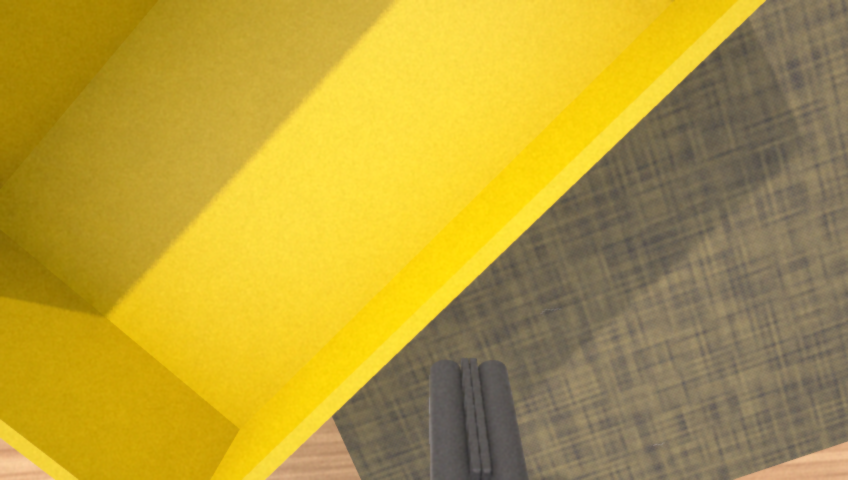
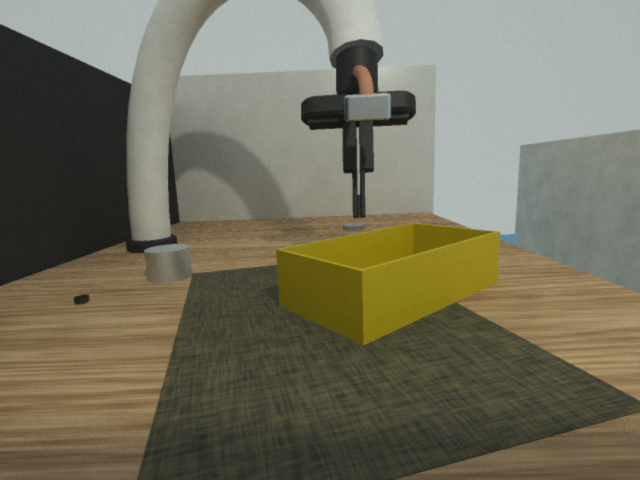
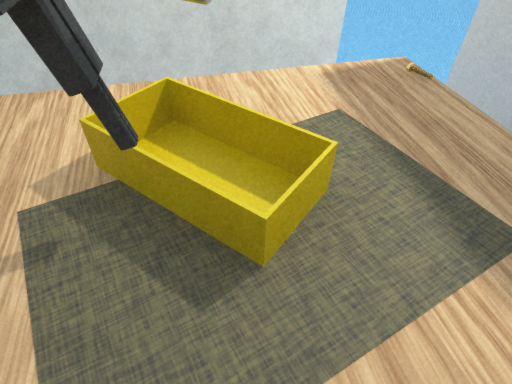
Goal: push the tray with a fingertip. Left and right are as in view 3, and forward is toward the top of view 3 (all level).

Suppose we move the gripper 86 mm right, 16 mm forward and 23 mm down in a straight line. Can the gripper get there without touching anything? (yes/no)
yes
